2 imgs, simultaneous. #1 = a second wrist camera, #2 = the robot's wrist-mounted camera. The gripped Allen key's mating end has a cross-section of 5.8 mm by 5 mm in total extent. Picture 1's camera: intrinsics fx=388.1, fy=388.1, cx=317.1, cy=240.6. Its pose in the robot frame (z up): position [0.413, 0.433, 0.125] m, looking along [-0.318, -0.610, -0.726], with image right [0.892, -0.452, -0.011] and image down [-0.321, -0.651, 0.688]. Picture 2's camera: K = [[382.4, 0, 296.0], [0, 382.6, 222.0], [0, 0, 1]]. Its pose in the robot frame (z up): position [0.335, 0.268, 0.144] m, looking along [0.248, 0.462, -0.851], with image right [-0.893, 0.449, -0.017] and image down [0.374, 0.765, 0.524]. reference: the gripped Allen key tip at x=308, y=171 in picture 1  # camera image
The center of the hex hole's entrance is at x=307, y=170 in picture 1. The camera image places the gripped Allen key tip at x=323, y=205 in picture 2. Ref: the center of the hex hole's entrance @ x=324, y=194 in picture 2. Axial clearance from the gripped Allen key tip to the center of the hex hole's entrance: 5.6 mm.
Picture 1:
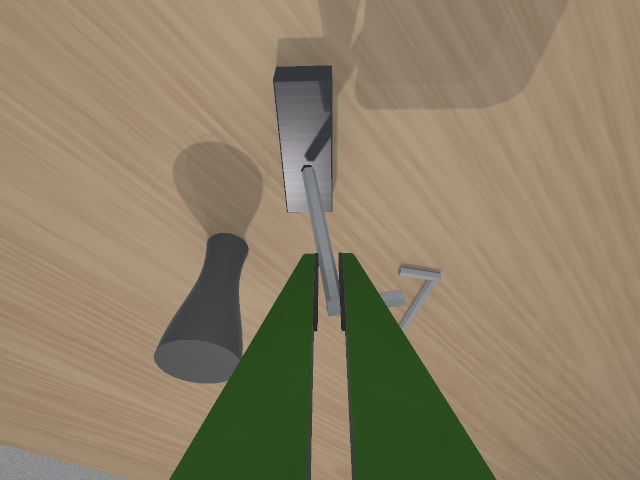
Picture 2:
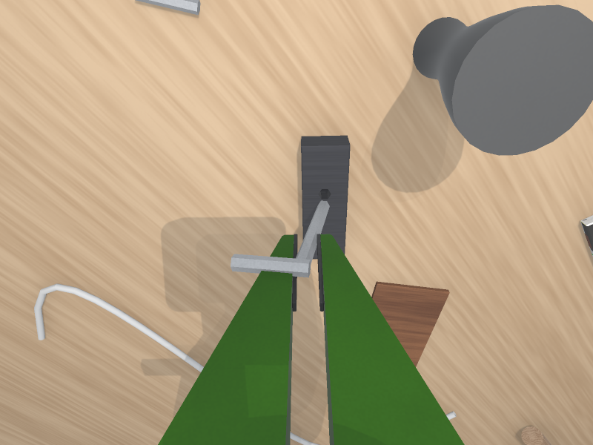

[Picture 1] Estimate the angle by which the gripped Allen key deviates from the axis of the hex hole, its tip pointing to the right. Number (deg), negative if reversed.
-10
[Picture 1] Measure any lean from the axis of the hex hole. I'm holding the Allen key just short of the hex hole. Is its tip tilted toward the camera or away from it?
Toward the camera.
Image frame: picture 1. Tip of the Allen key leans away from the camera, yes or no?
No
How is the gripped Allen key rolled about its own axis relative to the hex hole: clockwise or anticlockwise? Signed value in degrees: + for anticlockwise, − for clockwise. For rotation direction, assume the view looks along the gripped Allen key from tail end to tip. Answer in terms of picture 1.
0
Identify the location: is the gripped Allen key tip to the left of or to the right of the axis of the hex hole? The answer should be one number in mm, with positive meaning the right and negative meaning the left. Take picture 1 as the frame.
0.4
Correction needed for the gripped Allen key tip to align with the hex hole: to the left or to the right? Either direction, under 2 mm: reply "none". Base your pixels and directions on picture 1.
none
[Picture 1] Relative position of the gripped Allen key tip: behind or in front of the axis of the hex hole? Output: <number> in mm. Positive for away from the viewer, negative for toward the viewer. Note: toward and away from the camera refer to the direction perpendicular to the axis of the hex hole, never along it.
-3.3
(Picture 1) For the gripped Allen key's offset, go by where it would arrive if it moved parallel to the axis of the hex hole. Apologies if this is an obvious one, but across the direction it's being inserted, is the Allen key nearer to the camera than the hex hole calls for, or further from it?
nearer
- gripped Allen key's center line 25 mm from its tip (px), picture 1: x=317, y=215
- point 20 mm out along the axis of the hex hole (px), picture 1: x=306, y=197
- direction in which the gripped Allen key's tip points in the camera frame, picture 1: [-0.15, -0.80, 0.58]
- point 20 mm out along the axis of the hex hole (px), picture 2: x=326, y=215
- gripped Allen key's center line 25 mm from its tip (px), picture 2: x=316, y=223
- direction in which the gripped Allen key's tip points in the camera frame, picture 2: [0.18, -0.35, 0.92]
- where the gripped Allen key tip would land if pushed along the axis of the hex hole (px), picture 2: x=323, y=200
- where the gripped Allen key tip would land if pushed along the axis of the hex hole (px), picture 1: x=308, y=164
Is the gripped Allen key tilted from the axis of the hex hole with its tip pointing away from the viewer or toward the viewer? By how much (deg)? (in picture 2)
12° away
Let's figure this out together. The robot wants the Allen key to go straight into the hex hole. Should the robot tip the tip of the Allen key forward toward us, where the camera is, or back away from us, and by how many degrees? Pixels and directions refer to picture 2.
Forward toward us, 12 degrees.
